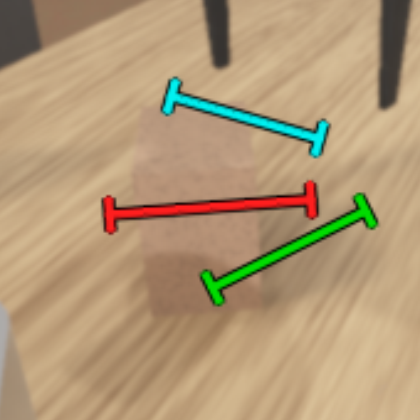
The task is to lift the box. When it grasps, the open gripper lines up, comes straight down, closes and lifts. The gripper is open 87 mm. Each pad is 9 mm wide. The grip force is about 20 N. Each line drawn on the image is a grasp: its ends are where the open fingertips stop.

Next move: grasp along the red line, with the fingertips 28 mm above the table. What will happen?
It's held firmly, and lifts cleanly.
